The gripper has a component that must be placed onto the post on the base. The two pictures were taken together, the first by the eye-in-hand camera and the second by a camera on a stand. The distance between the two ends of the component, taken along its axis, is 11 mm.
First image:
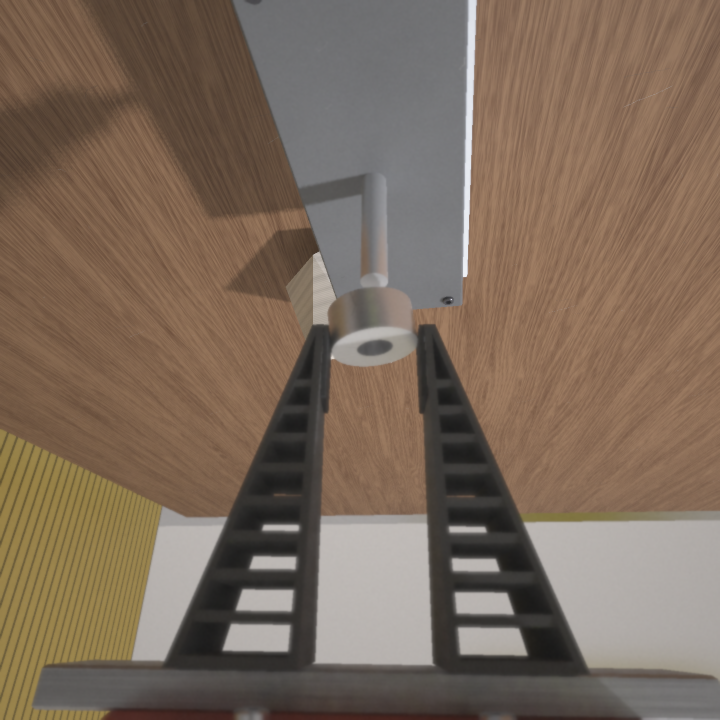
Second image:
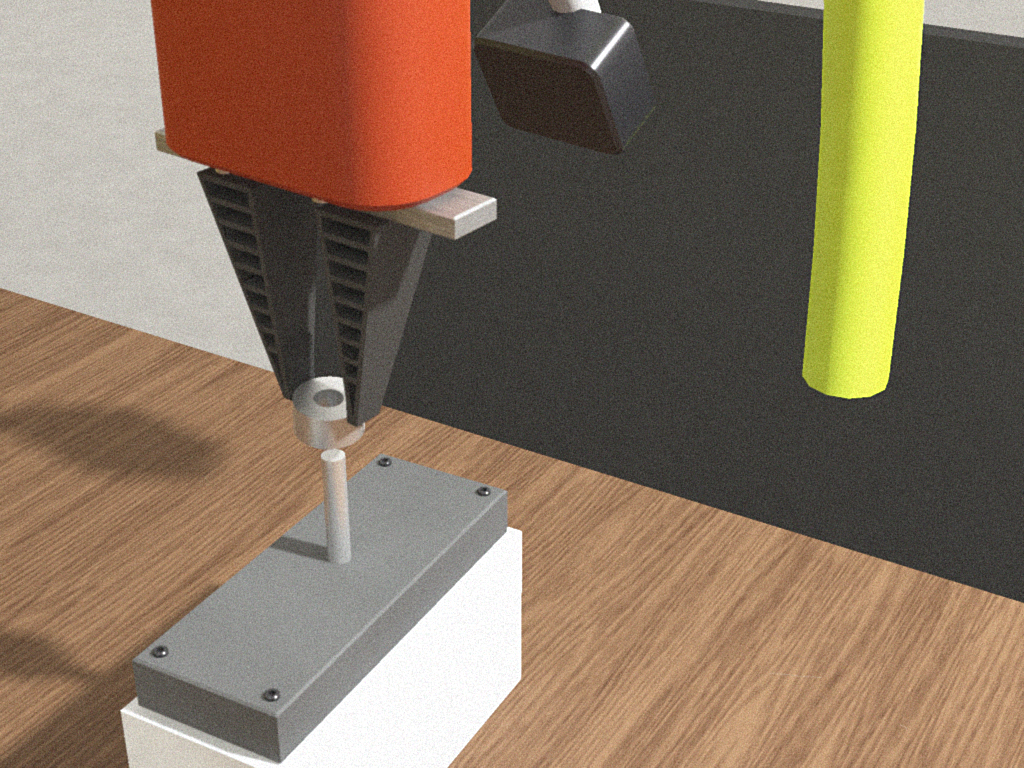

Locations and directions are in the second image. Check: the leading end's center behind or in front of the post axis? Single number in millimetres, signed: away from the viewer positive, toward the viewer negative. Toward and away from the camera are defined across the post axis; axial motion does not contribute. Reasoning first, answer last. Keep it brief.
The second image: leading end at (329, 427), post at (332, 455)
The first image: leading end at (369, 309), post at (374, 281)
Let g be the gap along the axis, d the offset away from the second image's camera, and s the offset to the right in the second image
s ≈ -0.6 mm
In the second image it looks 7.9 mm out along the axis: 0.86 g + 0.51 d = 7.9
In the first image it looks 6.6 mm out along the axis: 0.79 g - 0.44 d - 0.43 s = 6.6
Solving: g = 8.6 mm, d = 1.0 mm
Answer: 1.0
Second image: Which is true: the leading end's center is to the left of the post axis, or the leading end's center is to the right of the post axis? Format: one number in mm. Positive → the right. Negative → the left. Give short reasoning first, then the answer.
Leading end at (329, 427), post at (332, 455)
Gap along the axis ≈ 8.6 mm
Pushed straight on, it lands at (330, 453)
Its miss has a component of 2.1 px to the left
Scale that way ≈ 3.5 px/mm
Offset = 2.1 / 3.5 = 0.6 mm
Answer: -0.6
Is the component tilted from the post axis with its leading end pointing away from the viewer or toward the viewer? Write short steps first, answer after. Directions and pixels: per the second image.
If it were straight, the component would be seen about 60° from end-on
It's seen about 52° from end-on
Its tail end leans 60 - 52 = 8° toward the viewer, so its leading end points away from the viewer
Answer: Away
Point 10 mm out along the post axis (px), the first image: (374, 314)
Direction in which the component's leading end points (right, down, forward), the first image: [-0.12, -0.90, 0.41]
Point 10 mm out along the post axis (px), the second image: (331, 425)
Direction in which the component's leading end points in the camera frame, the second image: [-0.06, 0.81, 0.59]
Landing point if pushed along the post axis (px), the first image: (369, 281)
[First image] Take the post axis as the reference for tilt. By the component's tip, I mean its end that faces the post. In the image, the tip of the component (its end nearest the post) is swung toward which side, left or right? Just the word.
left
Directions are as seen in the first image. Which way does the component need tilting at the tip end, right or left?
Right
